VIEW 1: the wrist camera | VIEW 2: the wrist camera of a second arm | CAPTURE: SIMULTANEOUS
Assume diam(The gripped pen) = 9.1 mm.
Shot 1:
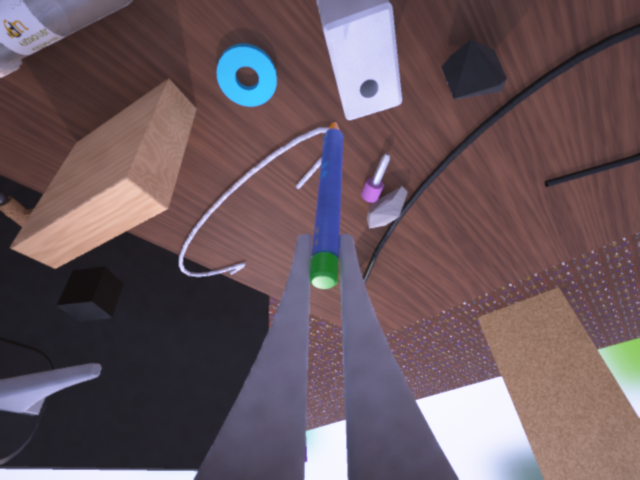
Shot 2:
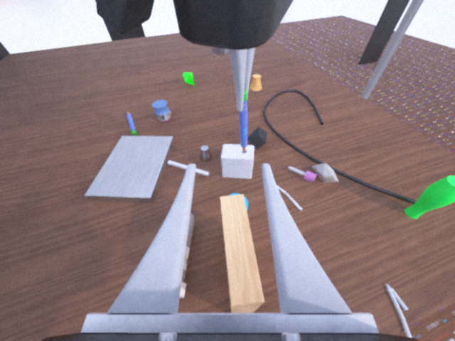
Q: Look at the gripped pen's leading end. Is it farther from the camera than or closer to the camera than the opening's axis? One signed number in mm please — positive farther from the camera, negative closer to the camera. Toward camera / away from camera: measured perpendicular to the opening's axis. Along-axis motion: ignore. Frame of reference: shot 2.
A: -20.7
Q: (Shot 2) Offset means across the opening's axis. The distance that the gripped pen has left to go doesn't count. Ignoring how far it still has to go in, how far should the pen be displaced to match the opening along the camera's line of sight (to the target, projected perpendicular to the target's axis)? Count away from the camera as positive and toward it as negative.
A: +20.7 mm
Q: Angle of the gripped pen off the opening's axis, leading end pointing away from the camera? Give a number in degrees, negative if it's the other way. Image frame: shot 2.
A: +8
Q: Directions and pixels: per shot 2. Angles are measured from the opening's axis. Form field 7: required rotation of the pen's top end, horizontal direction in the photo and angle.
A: Right, 3°
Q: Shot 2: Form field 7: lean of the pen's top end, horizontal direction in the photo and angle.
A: Left, 3°
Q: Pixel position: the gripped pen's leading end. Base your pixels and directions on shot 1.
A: [334, 120]
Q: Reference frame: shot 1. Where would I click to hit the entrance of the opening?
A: [369, 88]
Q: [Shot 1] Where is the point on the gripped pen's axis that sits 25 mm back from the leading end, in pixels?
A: [332, 150]
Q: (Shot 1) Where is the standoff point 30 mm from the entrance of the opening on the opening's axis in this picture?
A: [380, 120]
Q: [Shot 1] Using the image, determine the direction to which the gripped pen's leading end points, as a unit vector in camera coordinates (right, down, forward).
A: [0.06, -0.77, 0.63]
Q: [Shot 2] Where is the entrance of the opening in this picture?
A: [244, 151]
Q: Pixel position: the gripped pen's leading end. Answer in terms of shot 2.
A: [244, 151]
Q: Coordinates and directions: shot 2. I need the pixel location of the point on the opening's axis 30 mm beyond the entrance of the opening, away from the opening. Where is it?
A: [244, 135]
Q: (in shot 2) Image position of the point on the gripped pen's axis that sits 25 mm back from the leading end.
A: [243, 139]
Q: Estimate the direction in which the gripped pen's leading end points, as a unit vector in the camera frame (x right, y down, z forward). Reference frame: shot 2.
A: [0.09, 0.54, 0.84]
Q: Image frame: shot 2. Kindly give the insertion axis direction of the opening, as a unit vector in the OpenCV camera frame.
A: [0.03, 0.65, 0.76]
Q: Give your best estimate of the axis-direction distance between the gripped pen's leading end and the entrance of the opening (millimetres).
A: 18.5
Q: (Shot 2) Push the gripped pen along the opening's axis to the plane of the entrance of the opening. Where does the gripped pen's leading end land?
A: [243, 161]
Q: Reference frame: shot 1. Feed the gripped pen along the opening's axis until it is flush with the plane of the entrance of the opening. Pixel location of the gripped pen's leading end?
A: [330, 101]
